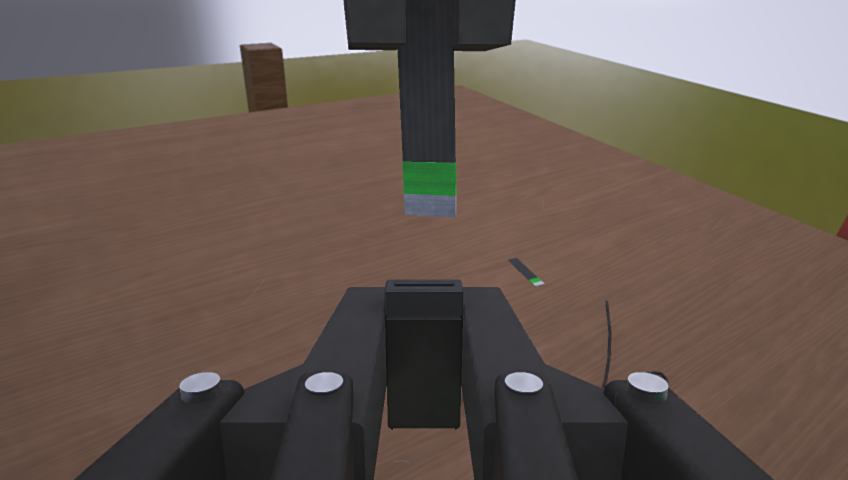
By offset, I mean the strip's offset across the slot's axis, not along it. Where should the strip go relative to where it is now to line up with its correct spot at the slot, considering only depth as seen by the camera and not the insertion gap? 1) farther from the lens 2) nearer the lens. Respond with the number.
2
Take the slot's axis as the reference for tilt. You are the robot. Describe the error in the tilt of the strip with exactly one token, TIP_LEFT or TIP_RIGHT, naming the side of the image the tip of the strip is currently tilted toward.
TIP_RIGHT
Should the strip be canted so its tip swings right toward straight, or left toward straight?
Left
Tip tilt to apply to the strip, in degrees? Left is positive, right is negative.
+2°
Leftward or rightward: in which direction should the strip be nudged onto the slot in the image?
Leftward
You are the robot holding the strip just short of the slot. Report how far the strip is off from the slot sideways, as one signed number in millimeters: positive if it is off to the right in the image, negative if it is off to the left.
+1.2 mm
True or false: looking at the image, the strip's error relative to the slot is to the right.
True
